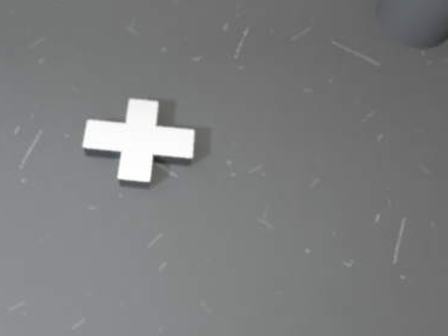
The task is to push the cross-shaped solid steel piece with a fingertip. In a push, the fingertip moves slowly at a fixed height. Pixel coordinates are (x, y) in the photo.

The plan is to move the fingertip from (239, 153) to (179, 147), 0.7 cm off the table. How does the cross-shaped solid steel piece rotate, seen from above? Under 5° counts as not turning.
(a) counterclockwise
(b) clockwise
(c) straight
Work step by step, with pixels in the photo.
In the photo, it goes mostly left.
The center of mass is at (139, 143).
The push's line passes through the center of mass.
Pushing left, through the center of mass, slides it with almost no turn.
Answer: c
